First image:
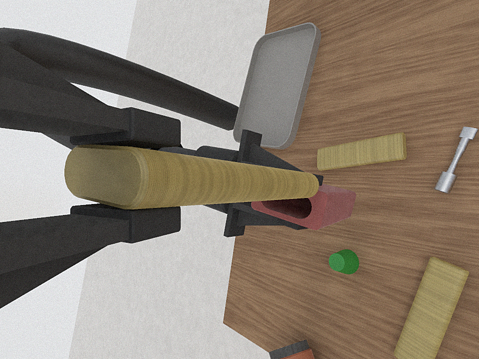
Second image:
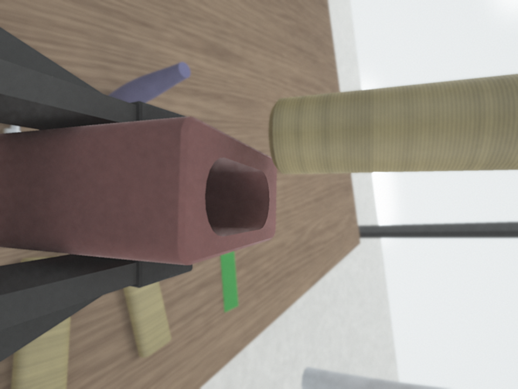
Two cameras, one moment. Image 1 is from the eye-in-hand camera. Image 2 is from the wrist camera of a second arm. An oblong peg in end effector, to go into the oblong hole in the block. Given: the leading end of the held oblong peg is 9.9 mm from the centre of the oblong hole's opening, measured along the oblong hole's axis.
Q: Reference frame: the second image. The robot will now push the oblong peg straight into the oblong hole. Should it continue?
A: No. Roll the oblong peg 8° clockwise, as seen from its back end. Move the oblong peg 14 mm toward the bottom of the picture and 7 mm to the near side. Then guide it straight in.

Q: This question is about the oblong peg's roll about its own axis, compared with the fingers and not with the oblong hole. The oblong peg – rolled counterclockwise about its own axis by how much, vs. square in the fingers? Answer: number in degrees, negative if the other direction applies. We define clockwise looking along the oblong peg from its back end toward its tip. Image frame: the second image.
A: -5

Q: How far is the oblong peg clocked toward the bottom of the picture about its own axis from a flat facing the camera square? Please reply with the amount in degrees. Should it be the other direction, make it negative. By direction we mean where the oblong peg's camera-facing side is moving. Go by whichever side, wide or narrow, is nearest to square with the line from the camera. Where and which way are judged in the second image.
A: -5

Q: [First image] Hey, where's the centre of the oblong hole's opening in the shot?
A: x=285, y=202

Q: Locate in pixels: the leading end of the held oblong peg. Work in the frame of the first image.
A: x=290, y=183

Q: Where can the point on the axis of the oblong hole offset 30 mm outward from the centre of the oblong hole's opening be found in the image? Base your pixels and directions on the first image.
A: x=264, y=204

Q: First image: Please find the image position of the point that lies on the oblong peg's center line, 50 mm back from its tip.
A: x=251, y=181

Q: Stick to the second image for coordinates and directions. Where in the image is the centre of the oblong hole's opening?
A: x=245, y=198

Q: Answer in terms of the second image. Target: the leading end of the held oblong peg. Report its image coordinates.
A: x=290, y=140

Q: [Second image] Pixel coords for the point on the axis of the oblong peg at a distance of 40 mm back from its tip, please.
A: x=483, y=130

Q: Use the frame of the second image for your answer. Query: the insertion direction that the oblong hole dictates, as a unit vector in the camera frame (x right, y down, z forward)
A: [-0.94, -0.01, 0.34]

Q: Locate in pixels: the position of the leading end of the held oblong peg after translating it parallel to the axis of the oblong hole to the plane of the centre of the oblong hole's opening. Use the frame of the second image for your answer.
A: x=253, y=142

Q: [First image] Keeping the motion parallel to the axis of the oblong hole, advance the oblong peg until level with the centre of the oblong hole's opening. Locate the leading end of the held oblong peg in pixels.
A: x=296, y=183
